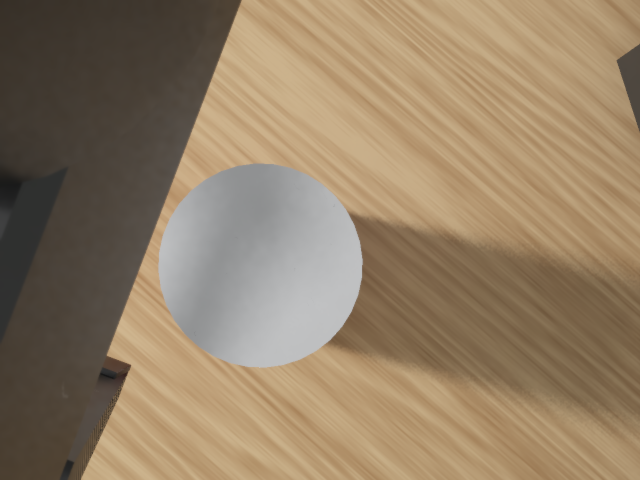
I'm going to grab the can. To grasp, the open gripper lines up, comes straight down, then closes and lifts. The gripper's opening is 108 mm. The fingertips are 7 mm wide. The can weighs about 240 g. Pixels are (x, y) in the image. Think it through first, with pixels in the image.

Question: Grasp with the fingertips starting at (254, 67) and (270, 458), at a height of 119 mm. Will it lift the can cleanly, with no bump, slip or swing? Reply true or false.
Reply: Way in: clear.
The fingers overlap it by 15 mm from their tips.
Width at the pads: 52 mm
Once gripped, the pads press on it head-on.
Weight: about 240 g
Center of mass: (273, 264), 1 mm horizontally from the middle of where it's gripped
The pads can hold that.
Answer: true
